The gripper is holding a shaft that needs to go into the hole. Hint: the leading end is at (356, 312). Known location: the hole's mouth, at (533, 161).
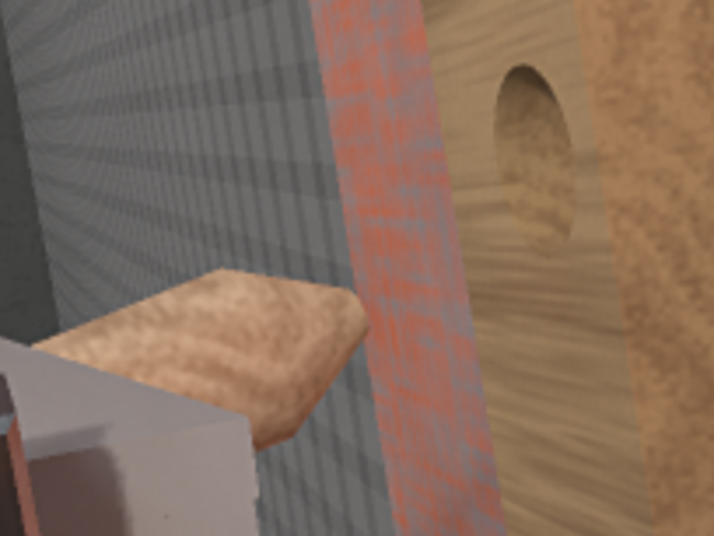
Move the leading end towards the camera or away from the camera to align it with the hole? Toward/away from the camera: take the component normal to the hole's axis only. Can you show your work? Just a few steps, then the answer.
Leading end at (356, 312), hole at (533, 161)
Gap along the axis ≈ 20.3 mm
Pushed straight in, it lands at (542, 274)
Its miss has a component of 11.6 px away from the camera
Scale that way ≈ 3.65 px/mm
Offset = 11.6 / 3.65 = 3.2 mm
So: towards

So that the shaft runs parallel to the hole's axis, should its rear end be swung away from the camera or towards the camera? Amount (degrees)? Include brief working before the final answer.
If it were straight, the shaft would be seen about 75° from end-on
It's seen about 72° from end-on
Its rear end leans 75 - 72 = 3° towards the camera, so its leading end points away from the camera
So: 3 deg away

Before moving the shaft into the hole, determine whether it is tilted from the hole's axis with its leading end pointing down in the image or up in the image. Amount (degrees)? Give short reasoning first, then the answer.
Leading end at (356, 312)
20 mm back along its center line: (187, 381)
If it were straight, that would be at (176, 348)
The difference has a component of 33.5 px down in the image
At about 9.04 px/mm, that's 33.5 / 9.04 = 3.7 mm
Its rear end leans asin(3.7 / 20) = 11° that way, so its leading end points up in the image
So: 11 deg up

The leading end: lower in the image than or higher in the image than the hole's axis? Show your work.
Leading end at (356, 312), hole at (533, 161)
Gap along the axis ≈ 20.3 mm
Pushed straight in, it lands at (542, 274)
Its miss has a component of 113.1 px down in the image
Scale that way ≈ 9.27 px/mm
Offset = 113.1 / 9.27 = 12.2 mm
So: lower
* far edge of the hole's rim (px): (498, 171)
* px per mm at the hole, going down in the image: 9.4
